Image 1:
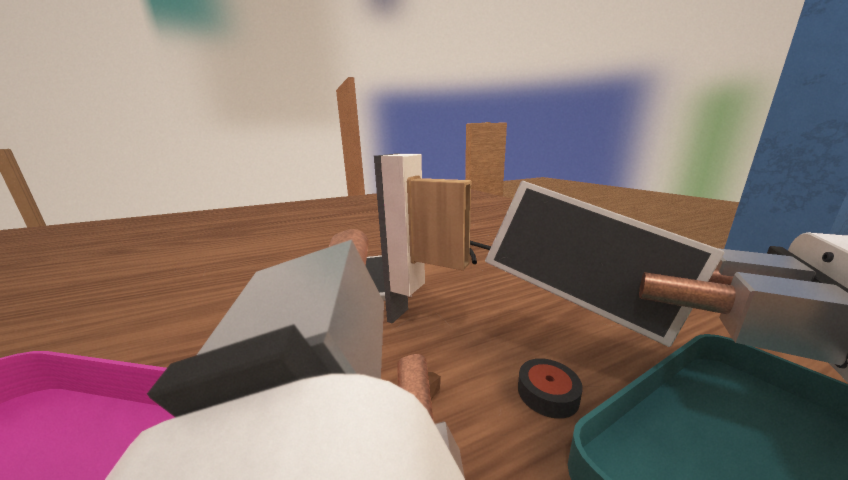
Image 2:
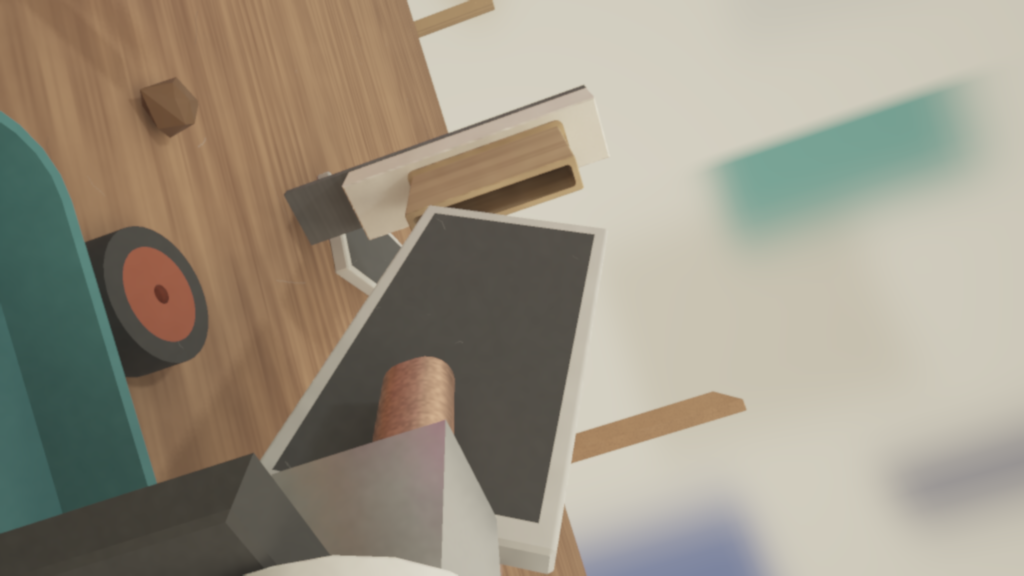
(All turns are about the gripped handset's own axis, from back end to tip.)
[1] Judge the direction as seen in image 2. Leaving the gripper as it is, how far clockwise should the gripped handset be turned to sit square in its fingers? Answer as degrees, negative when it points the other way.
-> -21

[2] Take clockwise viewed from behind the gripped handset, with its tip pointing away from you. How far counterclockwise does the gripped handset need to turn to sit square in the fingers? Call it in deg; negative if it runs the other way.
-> 21
